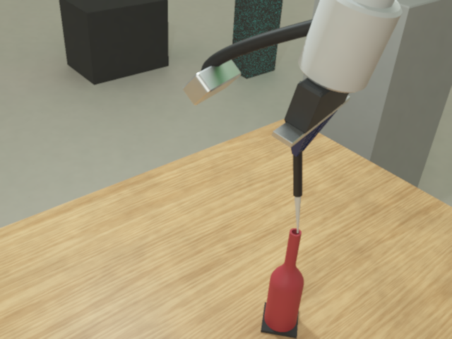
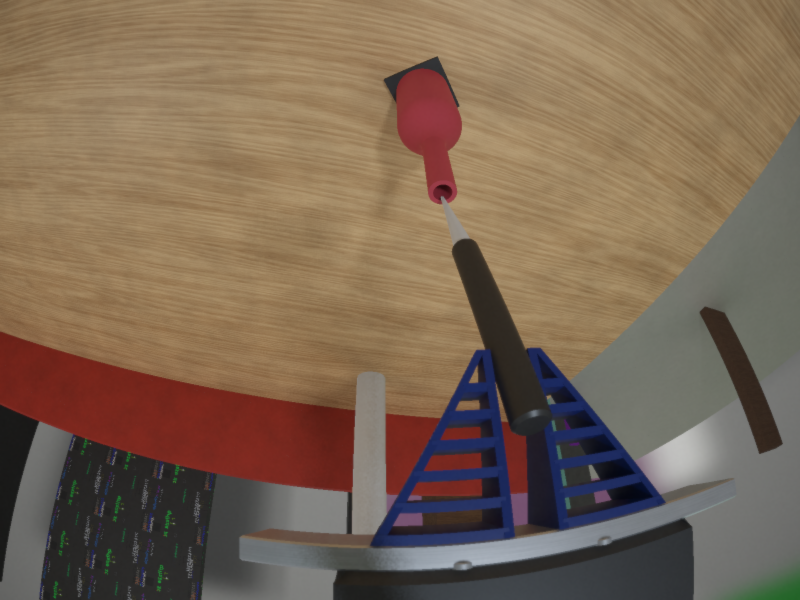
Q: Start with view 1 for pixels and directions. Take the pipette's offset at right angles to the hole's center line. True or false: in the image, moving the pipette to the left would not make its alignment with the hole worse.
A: True
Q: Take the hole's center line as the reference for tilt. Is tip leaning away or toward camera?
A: toward
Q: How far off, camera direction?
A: 1.1 mm too close to the camera.
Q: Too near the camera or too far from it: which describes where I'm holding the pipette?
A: Too near the camera.
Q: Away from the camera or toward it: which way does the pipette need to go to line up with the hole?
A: away
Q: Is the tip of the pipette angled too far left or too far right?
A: Too far right
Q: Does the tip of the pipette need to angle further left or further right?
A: Further left
